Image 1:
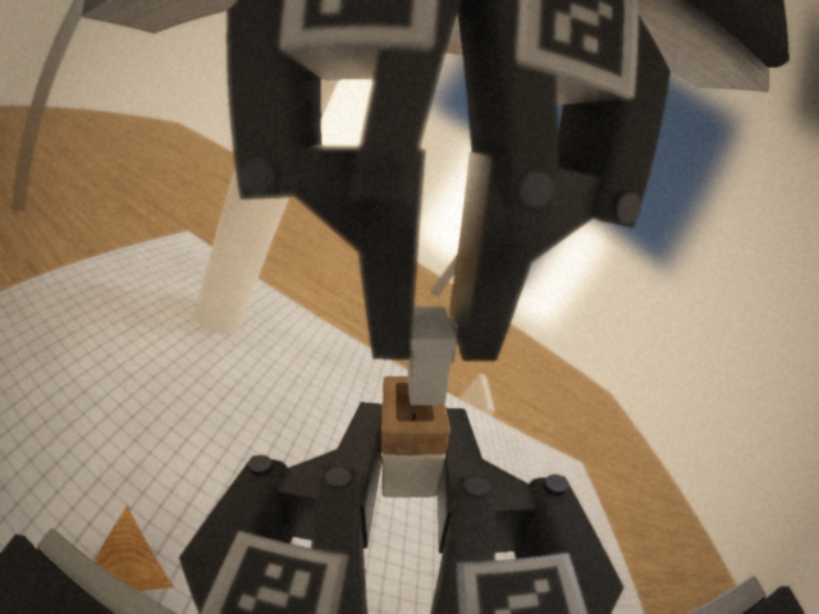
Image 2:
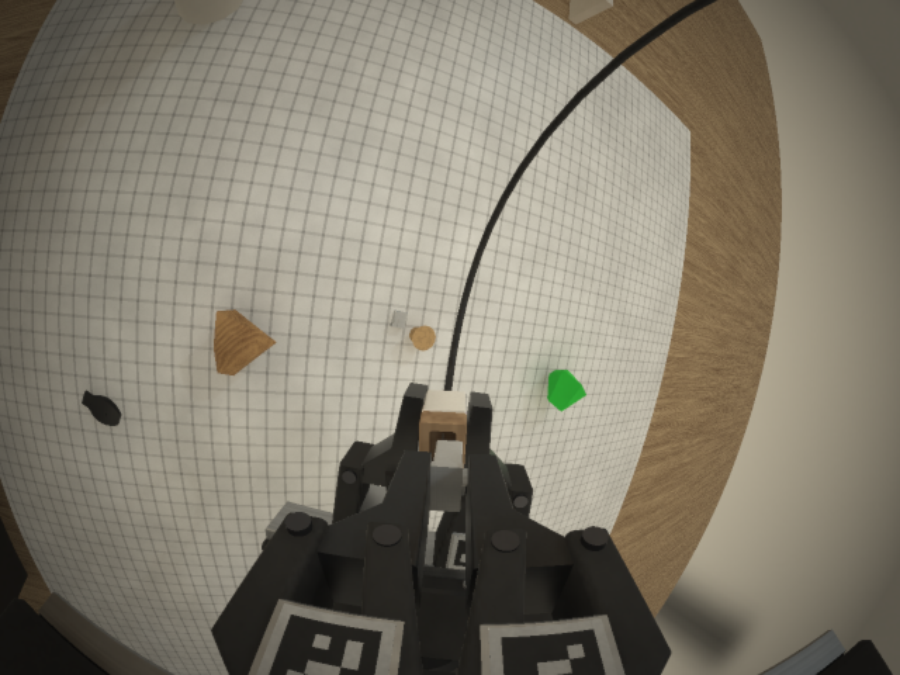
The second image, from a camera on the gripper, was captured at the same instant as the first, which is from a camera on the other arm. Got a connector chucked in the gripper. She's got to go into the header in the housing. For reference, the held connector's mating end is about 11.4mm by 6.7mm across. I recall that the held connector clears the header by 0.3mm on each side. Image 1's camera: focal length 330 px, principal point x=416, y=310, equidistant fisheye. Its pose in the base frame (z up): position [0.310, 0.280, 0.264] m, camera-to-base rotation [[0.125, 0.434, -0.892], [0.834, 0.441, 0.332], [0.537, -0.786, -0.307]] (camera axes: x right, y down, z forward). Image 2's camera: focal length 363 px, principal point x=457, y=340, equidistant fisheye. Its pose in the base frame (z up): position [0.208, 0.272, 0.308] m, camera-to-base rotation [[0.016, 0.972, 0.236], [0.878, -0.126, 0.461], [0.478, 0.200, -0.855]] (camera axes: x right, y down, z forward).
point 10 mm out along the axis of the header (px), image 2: x=440, y=470
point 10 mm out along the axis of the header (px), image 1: x=417, y=360
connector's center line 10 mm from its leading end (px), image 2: x=446, y=479
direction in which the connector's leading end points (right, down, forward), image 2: [0.03, -0.21, 0.98]
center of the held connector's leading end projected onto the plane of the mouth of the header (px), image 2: x=449, y=451
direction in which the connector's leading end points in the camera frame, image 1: [-0.04, 0.91, 0.41]
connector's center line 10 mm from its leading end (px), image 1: x=428, y=343
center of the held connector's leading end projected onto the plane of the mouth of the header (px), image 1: x=423, y=401
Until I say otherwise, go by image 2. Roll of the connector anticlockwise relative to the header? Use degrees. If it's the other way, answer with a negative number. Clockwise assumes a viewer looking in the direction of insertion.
0
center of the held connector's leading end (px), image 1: x=425, y=386
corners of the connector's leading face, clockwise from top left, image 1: x=407, y=370, x=438, y=370, x=446, y=405, x=409, y=405
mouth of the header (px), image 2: x=441, y=450
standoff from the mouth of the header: 3.9 mm
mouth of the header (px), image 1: x=413, y=401
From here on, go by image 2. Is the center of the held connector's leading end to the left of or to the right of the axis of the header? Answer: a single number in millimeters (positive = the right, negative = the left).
+2.0
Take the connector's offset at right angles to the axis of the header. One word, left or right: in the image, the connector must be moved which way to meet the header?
left
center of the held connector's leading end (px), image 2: x=448, y=458
